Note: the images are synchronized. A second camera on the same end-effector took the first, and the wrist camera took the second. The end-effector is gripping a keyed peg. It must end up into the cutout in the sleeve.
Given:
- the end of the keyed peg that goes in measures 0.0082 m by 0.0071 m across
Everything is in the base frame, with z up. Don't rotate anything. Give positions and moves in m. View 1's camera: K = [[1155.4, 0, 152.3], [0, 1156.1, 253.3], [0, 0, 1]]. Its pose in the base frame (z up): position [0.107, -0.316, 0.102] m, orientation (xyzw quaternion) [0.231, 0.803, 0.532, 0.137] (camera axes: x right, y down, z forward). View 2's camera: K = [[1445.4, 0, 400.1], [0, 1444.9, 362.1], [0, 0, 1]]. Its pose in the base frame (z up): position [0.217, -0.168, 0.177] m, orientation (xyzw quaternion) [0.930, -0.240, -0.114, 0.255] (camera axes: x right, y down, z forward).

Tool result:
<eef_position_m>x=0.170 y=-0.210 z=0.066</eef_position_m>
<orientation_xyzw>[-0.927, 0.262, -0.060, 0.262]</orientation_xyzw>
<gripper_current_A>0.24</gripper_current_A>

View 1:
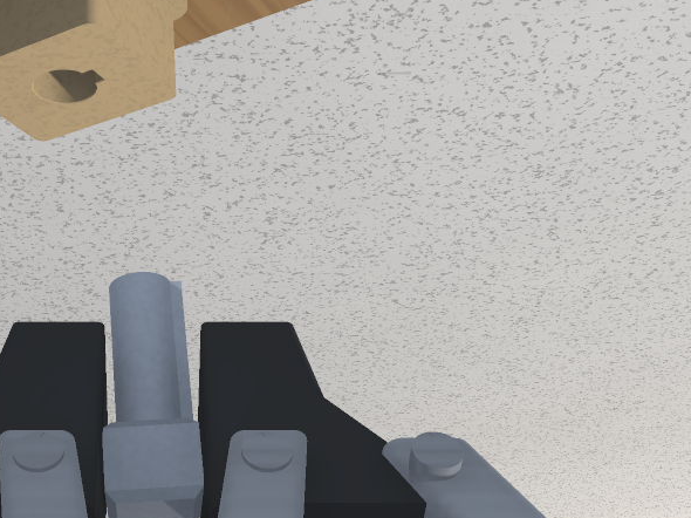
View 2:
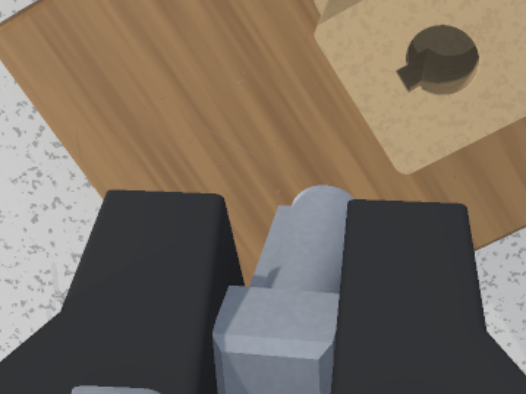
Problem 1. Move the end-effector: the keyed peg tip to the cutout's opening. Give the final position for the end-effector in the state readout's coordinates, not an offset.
x=0.180 y=-0.210 z=0.036

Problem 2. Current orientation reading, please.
[-0.927, 0.262, -0.060, 0.262]
